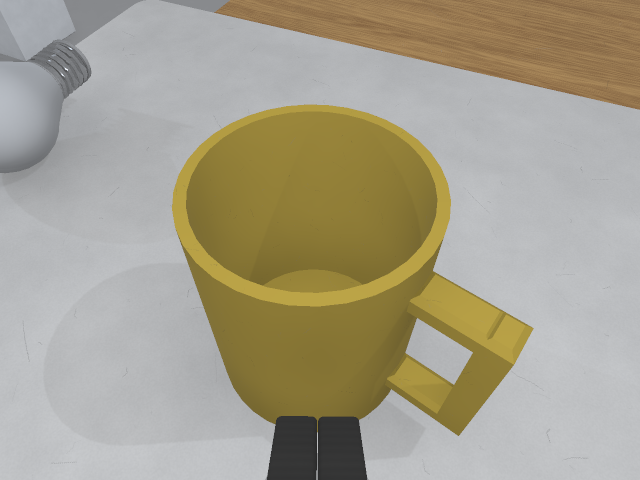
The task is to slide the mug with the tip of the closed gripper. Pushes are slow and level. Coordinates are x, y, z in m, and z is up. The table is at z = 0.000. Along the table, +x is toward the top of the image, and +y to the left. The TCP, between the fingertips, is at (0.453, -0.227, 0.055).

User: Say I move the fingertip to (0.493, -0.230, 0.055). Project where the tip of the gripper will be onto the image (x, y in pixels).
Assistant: (326, 297)

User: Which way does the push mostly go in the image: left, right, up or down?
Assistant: up

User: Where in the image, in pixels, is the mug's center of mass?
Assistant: (327, 299)

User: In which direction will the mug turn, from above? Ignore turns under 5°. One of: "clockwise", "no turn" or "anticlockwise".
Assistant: no turn

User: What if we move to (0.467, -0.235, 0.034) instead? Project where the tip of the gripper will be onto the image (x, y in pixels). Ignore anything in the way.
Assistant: (344, 407)

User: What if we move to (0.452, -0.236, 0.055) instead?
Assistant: (352, 436)

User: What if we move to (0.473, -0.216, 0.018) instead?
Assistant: (284, 405)

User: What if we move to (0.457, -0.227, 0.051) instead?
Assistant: (315, 420)

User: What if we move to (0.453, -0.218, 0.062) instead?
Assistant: (279, 424)

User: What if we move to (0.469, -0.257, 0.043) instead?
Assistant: (418, 390)
